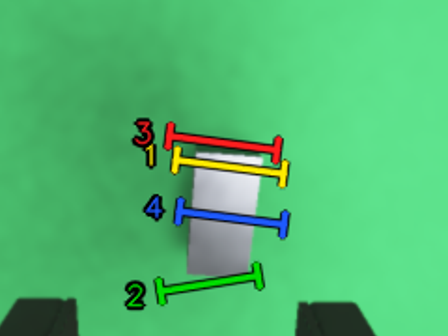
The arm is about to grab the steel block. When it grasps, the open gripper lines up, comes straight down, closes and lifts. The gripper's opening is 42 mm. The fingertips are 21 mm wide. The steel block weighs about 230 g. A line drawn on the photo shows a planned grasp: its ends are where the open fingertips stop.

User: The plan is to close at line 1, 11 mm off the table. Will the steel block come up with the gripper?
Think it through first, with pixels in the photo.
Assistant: Open fingertips: [176, 160] and [283, 173]
Way in: clear.
The fingers overlap it by 15 mm from their tips.
Width at the pads: 22 mm
Once gripped, the pads press on it head-on.
Weight: about 230 g
Center of mass: [221, 207], 17 mm horizontally from the middle of where it's gripped
The pads can hold that.
Answer: Yes.
